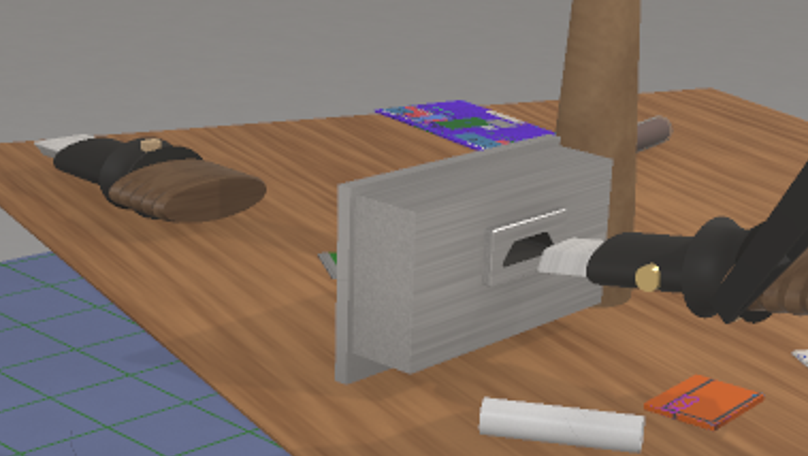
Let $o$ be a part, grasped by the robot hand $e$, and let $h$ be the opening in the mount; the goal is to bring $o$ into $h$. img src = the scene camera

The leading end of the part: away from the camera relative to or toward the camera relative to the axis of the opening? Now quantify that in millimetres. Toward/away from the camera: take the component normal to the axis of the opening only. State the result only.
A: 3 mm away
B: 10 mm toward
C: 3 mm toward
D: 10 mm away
C
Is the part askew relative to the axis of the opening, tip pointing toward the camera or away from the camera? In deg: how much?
toward, 1.0°
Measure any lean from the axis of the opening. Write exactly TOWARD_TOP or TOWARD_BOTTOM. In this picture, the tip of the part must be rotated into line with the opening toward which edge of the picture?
TOWARD_TOP
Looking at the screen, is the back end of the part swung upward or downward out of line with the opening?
upward
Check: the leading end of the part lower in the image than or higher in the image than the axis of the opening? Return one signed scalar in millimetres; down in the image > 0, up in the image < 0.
-1
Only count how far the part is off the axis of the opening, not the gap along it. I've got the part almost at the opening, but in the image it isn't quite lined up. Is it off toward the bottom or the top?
top
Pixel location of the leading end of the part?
[558, 252]
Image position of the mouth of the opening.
[529, 247]
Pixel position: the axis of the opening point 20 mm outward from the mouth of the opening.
[582, 263]
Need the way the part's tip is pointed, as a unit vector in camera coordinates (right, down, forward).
[-0.84, -0.13, 0.52]
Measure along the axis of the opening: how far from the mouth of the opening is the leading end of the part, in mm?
13 mm
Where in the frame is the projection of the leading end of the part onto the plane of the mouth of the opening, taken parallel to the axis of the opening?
[524, 242]
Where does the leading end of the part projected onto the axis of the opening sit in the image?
[563, 257]
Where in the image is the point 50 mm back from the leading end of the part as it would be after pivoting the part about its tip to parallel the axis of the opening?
[698, 294]
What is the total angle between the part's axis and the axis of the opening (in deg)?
9.6°
